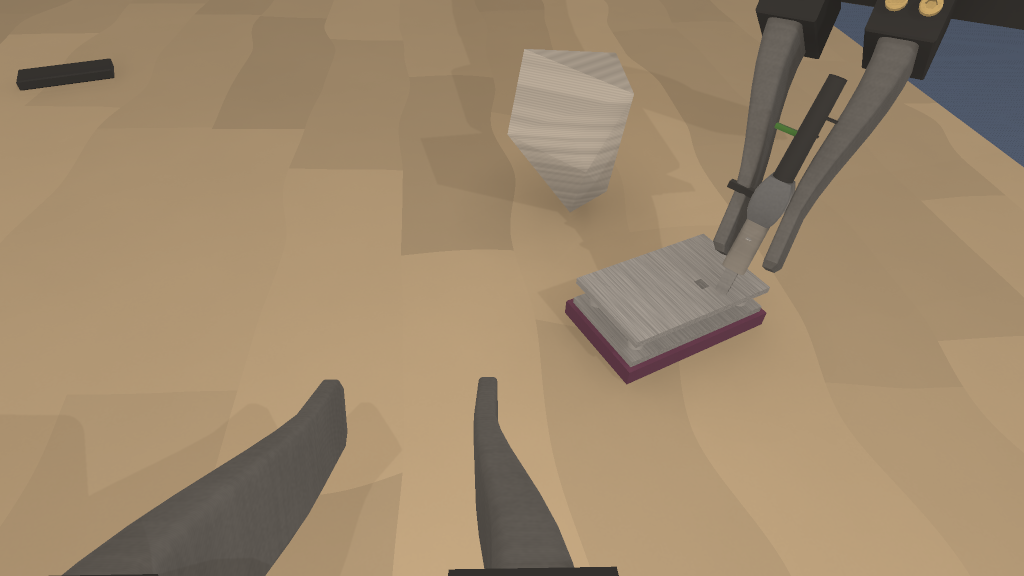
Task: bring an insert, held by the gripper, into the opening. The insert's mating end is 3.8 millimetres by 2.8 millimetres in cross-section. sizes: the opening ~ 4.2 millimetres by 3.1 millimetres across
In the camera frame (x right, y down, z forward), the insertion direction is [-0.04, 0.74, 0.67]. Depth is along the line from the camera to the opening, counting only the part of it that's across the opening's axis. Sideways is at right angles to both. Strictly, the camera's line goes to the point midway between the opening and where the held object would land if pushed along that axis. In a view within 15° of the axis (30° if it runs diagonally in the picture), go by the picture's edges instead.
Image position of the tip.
[721, 290]
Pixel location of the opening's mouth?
[701, 283]
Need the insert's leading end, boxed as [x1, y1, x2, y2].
[714, 286, 728, 295]
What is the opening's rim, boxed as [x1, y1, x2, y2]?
[693, 278, 709, 289]
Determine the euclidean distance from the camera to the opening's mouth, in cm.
21.0 cm
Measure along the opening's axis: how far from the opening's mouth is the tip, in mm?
2.0 mm
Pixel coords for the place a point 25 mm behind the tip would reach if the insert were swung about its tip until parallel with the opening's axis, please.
[744, 227]
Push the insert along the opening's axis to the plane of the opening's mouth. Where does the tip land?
[719, 295]
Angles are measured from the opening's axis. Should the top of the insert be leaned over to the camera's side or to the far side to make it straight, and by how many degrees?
To the camera's side, 13 degrees.
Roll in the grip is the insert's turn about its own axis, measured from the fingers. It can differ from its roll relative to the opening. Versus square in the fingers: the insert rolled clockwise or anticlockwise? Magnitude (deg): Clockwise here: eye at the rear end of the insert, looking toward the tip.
Unclear from this view: somewhere between 22° clockwise and 11° anticlockwise. I'd look again from closer, or from another side.
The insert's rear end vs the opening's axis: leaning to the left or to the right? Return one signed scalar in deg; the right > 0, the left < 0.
8
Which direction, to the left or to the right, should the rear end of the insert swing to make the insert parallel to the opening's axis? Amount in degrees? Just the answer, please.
8° left
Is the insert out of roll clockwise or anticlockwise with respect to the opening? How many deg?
Hard to tell from this view: somewhere between 14° anticlockwise and 47° anticlockwise. A closer look or another angle would help.
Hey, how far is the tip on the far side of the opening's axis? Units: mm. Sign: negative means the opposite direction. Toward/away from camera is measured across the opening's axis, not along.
-2.7
